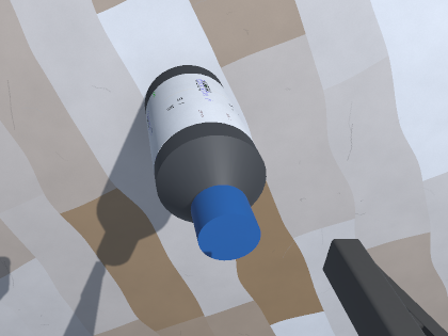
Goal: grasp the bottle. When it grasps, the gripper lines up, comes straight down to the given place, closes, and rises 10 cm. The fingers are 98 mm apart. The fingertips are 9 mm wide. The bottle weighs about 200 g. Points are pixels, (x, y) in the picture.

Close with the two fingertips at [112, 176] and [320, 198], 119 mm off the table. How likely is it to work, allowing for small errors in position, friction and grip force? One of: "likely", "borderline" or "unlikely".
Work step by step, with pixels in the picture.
Way in: clear.
The fingers overlap it by 15 mm from their tips.
They only catch its edge, so the first finger pushes it aside.
Answer: unlikely
